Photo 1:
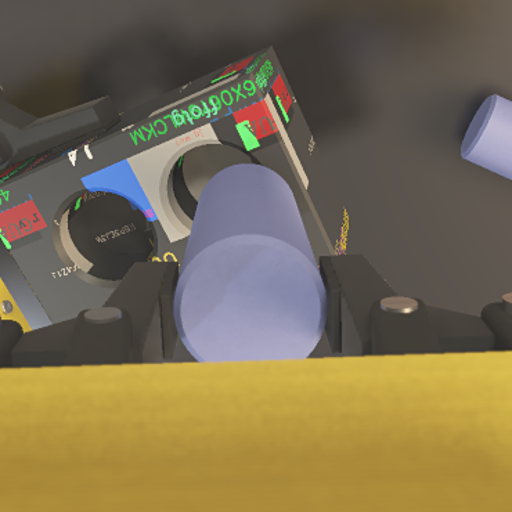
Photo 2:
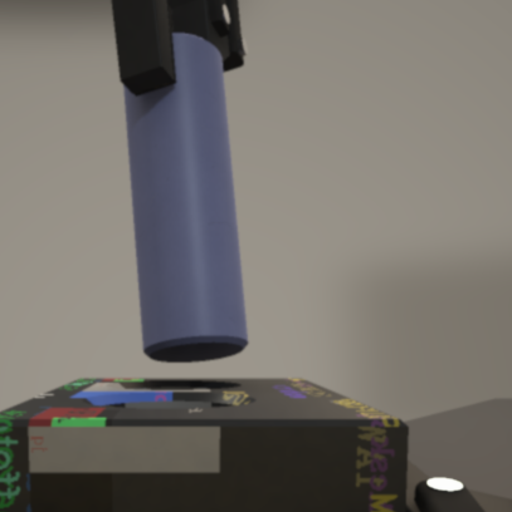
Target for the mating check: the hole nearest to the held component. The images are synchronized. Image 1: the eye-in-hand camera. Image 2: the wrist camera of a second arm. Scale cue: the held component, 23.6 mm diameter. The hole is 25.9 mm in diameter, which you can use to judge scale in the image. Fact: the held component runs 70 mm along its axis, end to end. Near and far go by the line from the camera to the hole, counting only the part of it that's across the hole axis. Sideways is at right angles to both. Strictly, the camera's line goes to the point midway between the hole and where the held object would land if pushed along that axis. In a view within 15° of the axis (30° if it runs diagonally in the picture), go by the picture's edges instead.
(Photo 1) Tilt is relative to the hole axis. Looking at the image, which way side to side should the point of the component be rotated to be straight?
Right
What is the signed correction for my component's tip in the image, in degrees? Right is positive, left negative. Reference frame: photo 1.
5°
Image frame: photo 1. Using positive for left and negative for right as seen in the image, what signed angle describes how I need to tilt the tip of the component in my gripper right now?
-5°
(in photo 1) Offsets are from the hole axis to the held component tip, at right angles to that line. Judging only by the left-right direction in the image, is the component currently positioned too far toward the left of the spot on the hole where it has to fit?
No
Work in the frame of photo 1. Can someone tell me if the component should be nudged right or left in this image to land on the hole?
It should be nudged left.
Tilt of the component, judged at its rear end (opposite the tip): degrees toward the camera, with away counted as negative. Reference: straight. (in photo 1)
13°
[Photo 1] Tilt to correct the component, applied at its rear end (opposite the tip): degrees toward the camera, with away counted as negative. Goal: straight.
-13°
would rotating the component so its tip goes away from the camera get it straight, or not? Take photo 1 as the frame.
no
